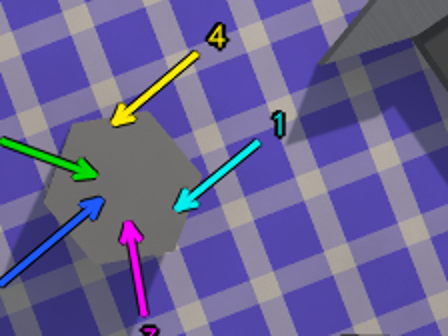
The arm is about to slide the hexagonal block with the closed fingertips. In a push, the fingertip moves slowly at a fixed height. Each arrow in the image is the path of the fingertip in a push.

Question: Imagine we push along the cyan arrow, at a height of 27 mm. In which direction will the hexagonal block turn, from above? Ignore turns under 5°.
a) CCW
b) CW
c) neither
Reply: b
